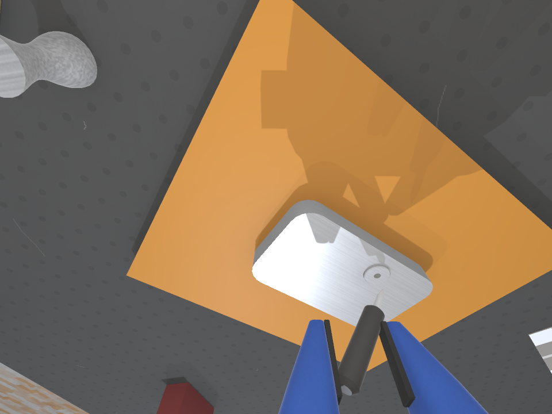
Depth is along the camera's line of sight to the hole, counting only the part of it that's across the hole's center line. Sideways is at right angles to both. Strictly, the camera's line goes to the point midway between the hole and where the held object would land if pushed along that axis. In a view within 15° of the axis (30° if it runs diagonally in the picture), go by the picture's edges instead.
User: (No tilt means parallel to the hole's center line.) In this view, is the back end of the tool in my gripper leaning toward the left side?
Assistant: Yes
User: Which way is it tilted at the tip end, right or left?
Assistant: right
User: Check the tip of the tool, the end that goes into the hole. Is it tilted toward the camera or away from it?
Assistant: Away from it
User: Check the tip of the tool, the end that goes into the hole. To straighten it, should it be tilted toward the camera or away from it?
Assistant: Toward the camera
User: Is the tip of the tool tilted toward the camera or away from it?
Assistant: away
